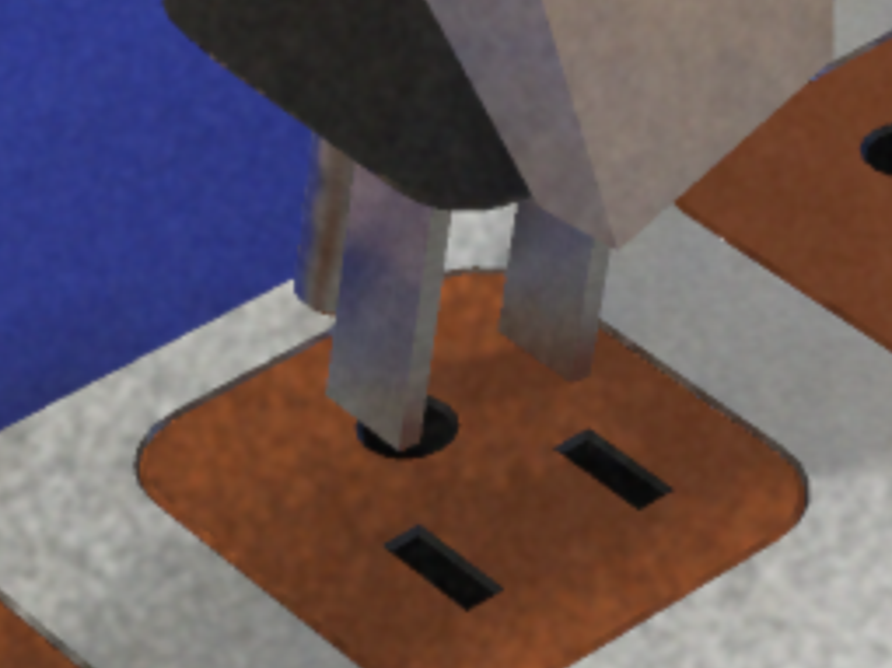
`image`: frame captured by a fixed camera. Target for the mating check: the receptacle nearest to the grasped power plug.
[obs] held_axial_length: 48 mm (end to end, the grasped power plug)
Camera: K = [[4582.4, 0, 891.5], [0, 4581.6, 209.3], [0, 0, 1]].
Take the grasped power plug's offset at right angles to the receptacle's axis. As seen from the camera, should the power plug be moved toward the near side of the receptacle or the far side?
near
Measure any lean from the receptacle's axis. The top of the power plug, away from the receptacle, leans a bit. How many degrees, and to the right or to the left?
9.0° to the right
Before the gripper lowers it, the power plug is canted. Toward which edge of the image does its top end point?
Right
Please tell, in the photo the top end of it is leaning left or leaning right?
right
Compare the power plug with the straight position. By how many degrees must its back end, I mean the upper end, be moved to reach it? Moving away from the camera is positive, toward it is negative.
-5.3°
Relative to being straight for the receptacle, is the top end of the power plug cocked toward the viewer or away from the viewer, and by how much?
Away from the viewer, 5.3°
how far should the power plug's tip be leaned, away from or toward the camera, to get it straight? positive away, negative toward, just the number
+5.3°
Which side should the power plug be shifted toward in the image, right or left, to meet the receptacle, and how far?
Right, 3.7 mm
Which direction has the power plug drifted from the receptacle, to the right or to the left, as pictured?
It has drifted to the left.
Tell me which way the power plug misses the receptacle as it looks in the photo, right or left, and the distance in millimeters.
Left, 3.7 millimeters
